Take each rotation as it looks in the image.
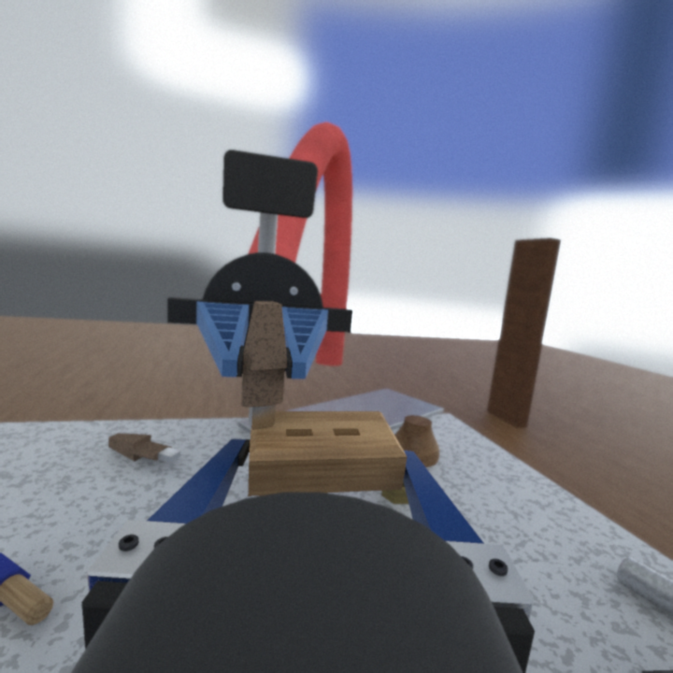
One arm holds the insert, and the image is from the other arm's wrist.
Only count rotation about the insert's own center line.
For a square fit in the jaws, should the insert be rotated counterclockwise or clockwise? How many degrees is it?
clockwise, 19 deg
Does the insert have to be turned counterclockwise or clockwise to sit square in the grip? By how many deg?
clockwise, 19 deg
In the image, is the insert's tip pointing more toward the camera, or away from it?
away
